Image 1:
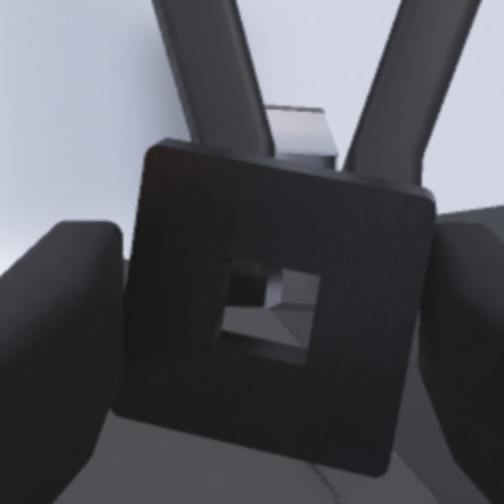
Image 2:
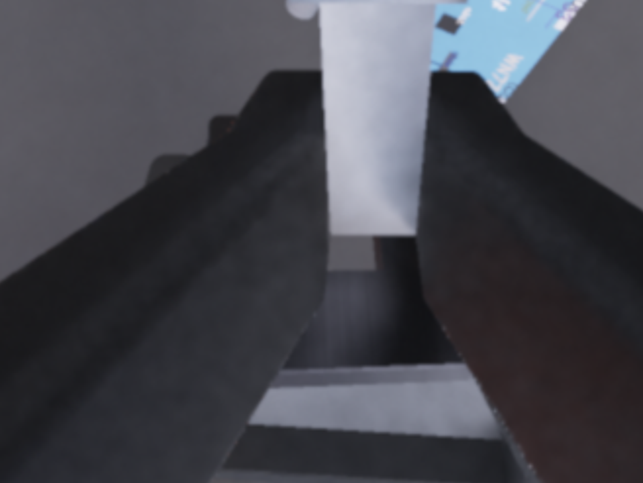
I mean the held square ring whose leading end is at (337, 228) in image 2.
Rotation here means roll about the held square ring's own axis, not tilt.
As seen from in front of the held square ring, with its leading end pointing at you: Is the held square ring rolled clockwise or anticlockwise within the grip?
anticlockwise

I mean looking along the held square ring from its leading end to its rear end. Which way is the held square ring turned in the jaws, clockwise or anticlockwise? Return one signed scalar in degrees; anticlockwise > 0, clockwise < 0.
9

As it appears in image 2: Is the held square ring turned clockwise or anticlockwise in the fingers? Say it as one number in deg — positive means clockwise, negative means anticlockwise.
-9

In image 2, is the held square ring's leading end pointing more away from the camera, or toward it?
toward
